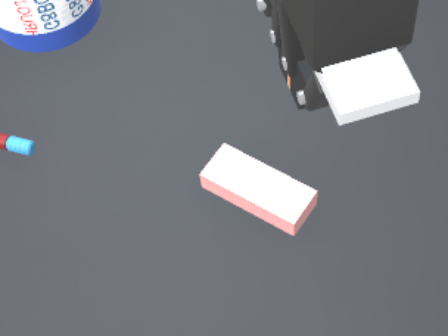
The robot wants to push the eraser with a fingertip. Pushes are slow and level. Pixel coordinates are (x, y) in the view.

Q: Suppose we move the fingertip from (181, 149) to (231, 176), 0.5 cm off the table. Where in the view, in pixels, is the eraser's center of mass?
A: (258, 188)

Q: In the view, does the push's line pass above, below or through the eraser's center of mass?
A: Through it

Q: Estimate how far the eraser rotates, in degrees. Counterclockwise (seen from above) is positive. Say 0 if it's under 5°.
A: 0
